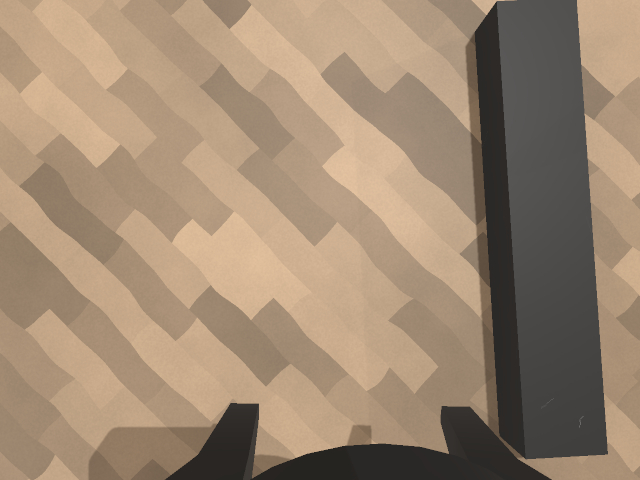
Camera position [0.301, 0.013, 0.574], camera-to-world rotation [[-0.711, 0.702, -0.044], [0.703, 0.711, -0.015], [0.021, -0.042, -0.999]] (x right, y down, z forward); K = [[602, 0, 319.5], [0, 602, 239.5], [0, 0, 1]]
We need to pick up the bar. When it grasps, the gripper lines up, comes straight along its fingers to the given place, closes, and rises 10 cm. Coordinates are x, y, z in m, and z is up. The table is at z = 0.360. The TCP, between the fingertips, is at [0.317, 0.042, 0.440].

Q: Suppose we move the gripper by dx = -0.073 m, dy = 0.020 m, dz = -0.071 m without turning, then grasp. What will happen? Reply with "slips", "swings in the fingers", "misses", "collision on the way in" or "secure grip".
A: secure grip
